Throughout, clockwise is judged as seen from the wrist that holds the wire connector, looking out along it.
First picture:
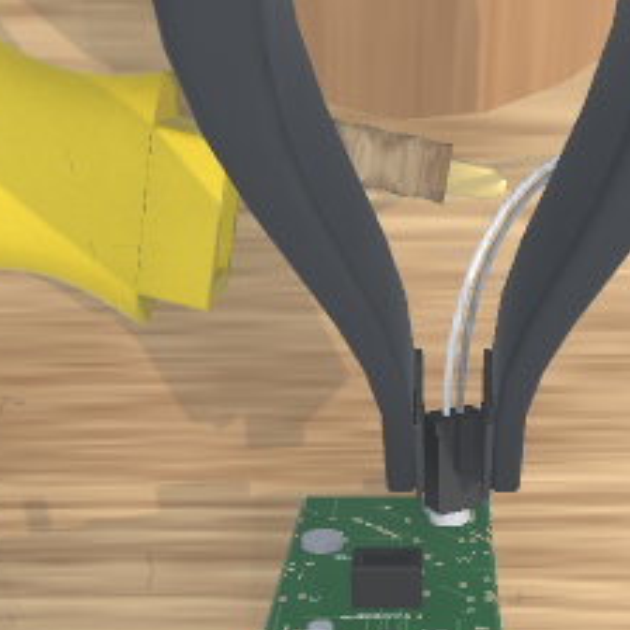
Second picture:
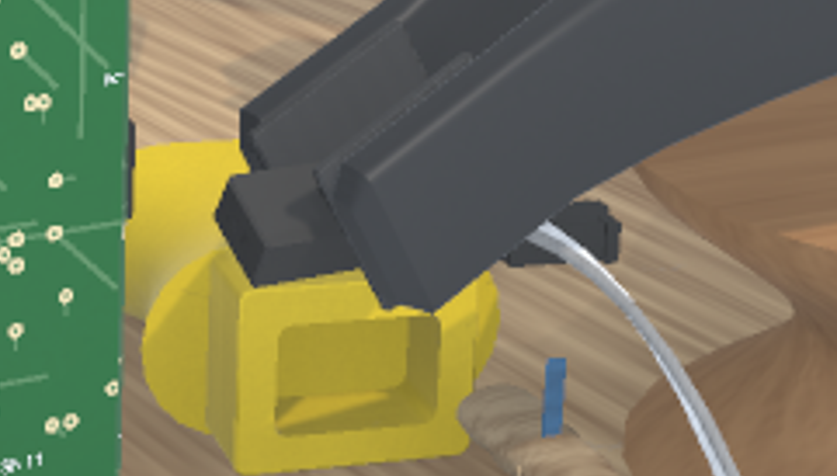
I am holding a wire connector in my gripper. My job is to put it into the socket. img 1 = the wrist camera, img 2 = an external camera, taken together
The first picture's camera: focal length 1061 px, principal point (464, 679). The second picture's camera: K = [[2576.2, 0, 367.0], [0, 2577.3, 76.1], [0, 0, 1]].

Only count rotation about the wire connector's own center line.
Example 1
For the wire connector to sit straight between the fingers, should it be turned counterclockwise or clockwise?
clockwise
